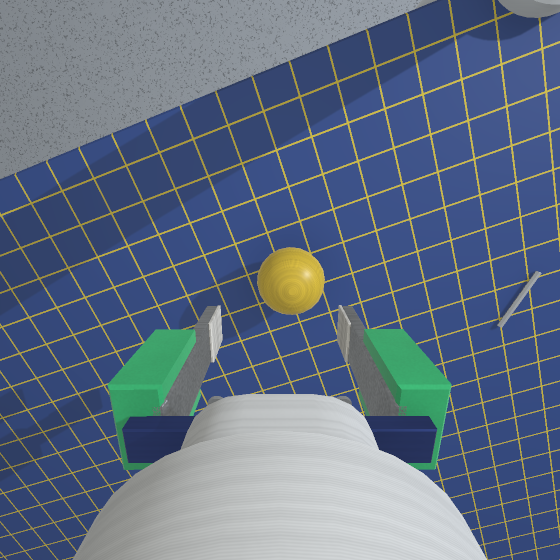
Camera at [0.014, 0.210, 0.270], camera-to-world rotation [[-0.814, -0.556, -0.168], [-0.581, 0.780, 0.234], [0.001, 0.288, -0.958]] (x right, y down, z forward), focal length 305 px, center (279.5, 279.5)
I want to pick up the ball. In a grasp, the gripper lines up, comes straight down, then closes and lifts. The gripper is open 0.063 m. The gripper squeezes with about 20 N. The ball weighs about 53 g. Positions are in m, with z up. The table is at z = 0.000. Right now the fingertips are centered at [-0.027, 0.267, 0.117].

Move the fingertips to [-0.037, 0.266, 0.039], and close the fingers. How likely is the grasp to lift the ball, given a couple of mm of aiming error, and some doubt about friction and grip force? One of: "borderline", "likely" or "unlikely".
borderline

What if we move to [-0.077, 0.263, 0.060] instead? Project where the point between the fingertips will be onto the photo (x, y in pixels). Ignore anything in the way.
[337, 322]

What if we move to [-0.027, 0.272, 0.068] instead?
[275, 298]

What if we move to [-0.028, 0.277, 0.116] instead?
[270, 336]

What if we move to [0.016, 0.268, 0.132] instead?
[205, 290]

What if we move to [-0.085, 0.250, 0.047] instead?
[353, 307]

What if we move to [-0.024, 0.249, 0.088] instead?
[293, 278]

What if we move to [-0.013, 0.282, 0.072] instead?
[249, 300]
